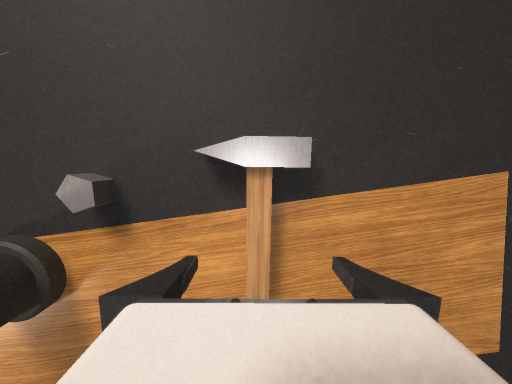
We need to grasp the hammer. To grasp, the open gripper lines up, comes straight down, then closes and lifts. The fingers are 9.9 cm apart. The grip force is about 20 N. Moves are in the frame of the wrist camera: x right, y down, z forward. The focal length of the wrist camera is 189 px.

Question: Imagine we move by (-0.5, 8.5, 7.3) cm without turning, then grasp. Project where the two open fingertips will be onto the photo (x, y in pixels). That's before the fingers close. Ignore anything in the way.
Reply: (213, 314) and (301, 314)

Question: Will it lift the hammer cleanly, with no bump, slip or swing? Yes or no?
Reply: No

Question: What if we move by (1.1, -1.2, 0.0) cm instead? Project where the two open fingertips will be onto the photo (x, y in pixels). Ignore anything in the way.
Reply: (212, 245) and (346, 246)

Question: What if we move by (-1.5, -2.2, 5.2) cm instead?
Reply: (198, 220) and (296, 222)

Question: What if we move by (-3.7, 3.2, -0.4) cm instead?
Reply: (145, 308) and (283, 308)

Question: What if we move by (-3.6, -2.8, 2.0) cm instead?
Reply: (162, 219) and (280, 220)

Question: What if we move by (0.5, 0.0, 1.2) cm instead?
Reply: (209, 256) and (332, 257)

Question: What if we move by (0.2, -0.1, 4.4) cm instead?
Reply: (213, 243) and (315, 244)

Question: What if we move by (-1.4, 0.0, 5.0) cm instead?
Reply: (199, 243) and (298, 244)
